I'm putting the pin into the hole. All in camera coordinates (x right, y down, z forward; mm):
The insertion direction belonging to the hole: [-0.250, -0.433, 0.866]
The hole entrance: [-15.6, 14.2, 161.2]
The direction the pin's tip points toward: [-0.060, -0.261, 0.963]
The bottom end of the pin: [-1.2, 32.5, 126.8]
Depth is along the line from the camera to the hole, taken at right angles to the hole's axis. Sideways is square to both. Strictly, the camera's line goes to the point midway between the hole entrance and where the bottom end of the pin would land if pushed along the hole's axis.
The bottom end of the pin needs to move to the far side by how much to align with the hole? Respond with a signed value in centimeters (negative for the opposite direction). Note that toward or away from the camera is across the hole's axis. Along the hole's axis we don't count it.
-0.2

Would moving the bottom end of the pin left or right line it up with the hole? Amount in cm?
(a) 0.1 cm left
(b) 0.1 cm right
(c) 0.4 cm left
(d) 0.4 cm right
c

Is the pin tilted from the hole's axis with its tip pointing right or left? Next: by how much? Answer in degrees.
Right, 8 degrees

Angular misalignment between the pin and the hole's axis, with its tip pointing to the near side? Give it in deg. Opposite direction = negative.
-14
